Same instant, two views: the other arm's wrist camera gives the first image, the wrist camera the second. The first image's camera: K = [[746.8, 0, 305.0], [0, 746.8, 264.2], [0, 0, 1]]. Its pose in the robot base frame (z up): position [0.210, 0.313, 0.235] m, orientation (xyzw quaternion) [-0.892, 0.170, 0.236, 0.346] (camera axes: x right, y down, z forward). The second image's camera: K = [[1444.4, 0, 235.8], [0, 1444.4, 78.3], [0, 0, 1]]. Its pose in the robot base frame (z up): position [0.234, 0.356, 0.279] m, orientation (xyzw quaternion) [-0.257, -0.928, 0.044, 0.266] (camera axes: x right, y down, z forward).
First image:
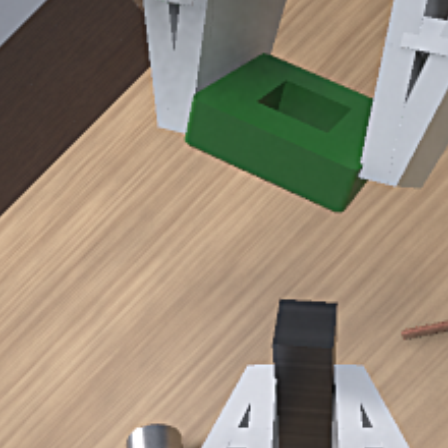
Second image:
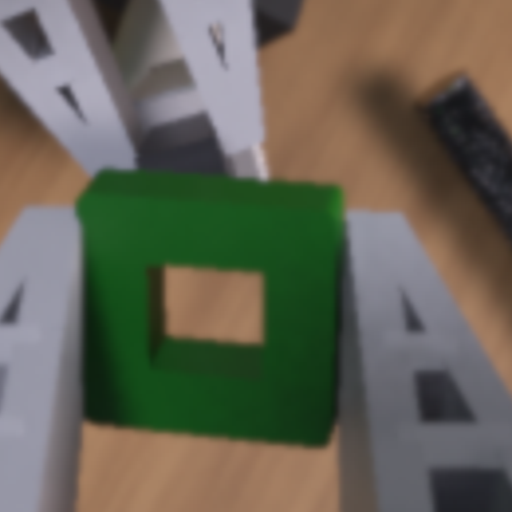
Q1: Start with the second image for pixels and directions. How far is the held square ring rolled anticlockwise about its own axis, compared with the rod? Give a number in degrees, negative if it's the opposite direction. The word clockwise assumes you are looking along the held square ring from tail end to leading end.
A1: -17
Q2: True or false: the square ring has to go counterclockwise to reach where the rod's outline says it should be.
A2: True.
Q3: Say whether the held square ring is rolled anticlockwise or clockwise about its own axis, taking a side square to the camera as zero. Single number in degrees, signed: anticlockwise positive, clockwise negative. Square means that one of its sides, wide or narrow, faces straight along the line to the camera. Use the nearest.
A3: 23
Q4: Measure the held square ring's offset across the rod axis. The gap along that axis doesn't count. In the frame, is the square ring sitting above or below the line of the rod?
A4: Below
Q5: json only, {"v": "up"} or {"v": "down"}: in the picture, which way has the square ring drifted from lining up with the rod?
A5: {"v": "down"}
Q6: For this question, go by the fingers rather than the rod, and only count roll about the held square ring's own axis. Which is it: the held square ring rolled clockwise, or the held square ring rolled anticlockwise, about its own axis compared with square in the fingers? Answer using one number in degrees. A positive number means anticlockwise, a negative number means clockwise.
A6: 2
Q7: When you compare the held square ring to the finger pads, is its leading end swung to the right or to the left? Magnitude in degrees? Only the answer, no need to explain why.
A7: right, 12 degrees
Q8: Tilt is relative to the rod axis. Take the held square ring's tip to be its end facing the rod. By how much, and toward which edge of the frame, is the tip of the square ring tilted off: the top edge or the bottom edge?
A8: 14° toward the top edge
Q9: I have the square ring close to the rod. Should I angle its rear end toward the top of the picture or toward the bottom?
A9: Top
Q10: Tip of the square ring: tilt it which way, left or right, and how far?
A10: 12° to the left
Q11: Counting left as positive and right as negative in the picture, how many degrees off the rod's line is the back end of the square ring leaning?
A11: 12°
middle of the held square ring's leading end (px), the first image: [293, 148]
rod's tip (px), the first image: [305, 322]
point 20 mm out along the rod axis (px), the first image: [303, 188]
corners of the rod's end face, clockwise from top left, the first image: [279, 298], [337, 302], [333, 348], [272, 344]
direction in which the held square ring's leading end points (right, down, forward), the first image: [-0.27, 0.77, 0.57]
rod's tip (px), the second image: [187, 188]
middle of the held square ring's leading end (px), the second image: [219, 290]
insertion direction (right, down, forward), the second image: [-0.01, -0.06, 1.00]
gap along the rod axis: 21 mm
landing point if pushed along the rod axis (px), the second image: [220, 235]
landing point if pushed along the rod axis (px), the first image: [297, 293]
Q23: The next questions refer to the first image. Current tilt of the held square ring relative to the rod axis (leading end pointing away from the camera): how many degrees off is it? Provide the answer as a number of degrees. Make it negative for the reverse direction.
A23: -8
